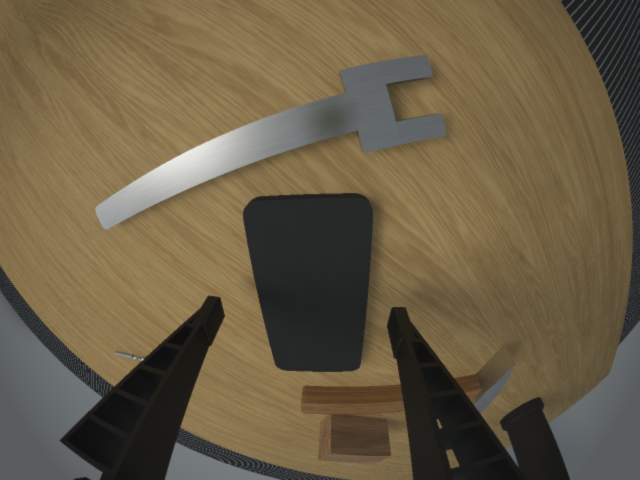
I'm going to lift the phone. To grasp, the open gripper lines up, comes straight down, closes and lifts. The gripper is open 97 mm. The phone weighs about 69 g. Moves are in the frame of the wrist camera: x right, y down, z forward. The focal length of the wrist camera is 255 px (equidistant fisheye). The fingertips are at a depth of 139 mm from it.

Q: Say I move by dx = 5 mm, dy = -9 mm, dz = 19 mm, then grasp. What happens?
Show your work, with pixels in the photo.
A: Open fingertips: (239, 287) and (388, 295)
Their height above the table: 5 mm
Way in: clear.
The fingers overlap it by 4 mm from their tips.
Width at the pads: 69 mm
Once gripped, the pads press on it head-on.
Weight: about 69 g
Center of mass: (313, 304), 11 mm horizontally from the middle of where it's gripped
The pads can hold that.
Answer: It's held firmly, and lifts cleanly.

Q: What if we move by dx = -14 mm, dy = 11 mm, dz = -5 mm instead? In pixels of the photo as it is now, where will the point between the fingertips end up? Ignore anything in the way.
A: (279, 334)
